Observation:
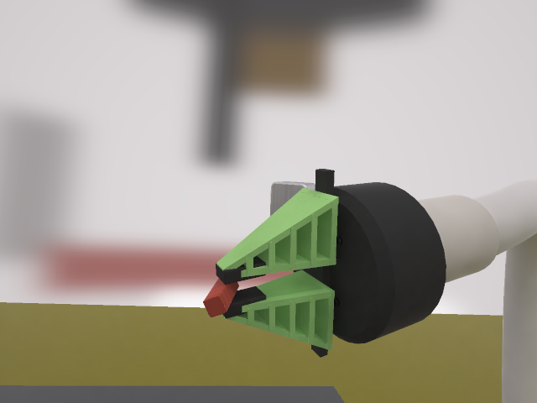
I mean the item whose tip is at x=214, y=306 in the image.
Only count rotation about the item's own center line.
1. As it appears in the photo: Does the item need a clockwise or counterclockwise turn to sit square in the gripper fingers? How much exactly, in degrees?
Clockwise, 23.2 deg
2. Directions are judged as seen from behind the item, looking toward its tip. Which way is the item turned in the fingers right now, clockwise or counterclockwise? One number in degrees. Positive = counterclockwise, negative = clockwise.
-23.2
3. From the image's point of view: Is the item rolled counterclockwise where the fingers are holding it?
Yes
